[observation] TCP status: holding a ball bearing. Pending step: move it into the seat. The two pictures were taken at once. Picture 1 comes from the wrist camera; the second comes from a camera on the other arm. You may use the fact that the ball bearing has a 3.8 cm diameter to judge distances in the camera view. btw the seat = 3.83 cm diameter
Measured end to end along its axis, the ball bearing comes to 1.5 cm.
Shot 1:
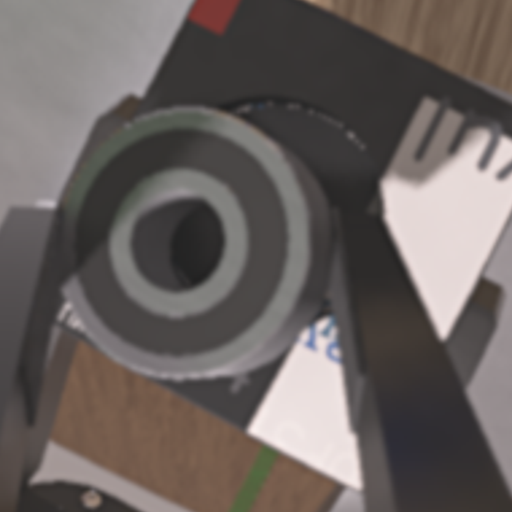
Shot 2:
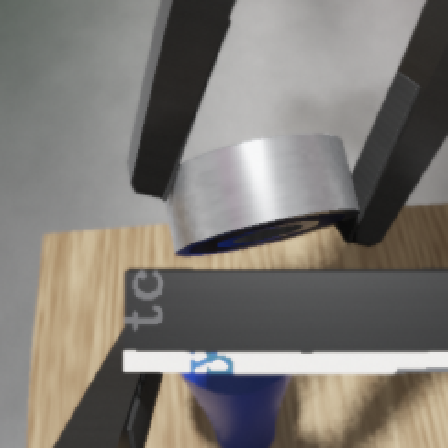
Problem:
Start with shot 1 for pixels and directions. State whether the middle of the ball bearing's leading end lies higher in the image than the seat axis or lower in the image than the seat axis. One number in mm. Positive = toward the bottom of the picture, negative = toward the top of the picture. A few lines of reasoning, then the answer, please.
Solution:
Leading end at (213,250), seat at (265,215)
Gap along the axis ≈ 8.1 mm
Pushed straight in, it lands at (220,248)
Its miss has a component of 33.3 px toward the bottom of the picture
Scale that way ≈ 6.27 px/mm
Offset = 33.3 / 6.27 = 5.3 mm
So: 5.3
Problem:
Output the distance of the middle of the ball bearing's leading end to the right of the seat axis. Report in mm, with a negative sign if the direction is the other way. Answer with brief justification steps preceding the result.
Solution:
Leading end at (213,250), seat at (265,215)
Gap along the axis ≈ 8.1 mm
Pushed straight in, it lands at (220,248)
Its miss has a component of 44.6 px to the left
Scale that way ≈ 6.25 px/mm
Offset = 44.6 / 6.25 = 7.1 mm
So: -7.1
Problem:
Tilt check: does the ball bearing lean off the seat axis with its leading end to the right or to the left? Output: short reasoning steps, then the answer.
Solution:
Leading end at (213,250)
10 mm back along its center line: (189,244)
If it were straight, that would be at (202,252)
The difference has a component of 13.5 px to the left
At about 6.91 px/mm, that's 13.5 / 6.91 = 2.0 mm
Its tail end leans asin(2.0 / 10) = 12° that way, so its leading end points to the right
So: Right
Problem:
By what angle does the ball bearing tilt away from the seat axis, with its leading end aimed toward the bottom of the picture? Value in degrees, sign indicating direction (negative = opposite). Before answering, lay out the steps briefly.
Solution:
Leading end at (213,250)
10 mm back along its center line: (189,244)
If it were straight, that would be at (202,252)
The difference has a component of 7.9 px toward the top of the picture
At about 6.97 px/mm, that's 7.9 / 6.97 = 1.1 mm
Its tail end leans asin(1.1 / 10) = 6° that way, so its leading end points toward the bottom of the picture
So: 6
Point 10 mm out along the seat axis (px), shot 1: (258,215)
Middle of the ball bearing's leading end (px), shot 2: (267,234)
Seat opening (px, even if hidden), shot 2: (287,276)
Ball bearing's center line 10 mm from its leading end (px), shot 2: (257,186)
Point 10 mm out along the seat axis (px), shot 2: (288,229)
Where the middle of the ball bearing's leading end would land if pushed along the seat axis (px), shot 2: (267,274)
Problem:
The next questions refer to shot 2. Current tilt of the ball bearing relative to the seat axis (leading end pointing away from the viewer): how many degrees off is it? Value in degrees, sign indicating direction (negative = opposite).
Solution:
-1
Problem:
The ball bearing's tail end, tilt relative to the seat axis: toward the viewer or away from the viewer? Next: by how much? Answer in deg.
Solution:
Away, 1°
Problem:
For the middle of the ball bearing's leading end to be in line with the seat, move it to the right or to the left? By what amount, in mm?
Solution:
Right, 4.1 mm
